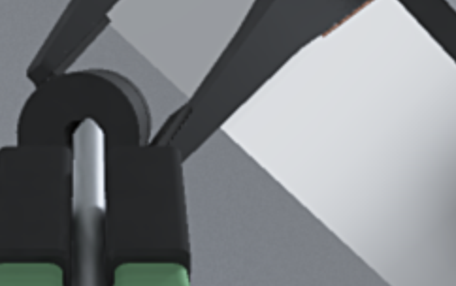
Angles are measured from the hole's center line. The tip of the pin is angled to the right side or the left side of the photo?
It is angled to the left side.

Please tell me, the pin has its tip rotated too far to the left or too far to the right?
Too far to the left.

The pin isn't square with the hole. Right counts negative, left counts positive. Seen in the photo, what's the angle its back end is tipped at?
-6°

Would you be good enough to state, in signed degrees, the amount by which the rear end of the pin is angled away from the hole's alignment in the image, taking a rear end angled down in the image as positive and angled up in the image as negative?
+20°

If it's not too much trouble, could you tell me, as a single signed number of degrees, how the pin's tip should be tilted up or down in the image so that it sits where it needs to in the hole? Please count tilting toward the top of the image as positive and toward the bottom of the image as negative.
-20°

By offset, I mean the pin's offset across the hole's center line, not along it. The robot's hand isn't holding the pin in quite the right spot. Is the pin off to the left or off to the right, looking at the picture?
It's off to the right.

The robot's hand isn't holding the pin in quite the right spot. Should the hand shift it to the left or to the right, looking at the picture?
It should shift it to the left.

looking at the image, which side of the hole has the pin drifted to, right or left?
right

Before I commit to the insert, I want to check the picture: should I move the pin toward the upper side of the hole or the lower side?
Move it toward the lower side in the picture.
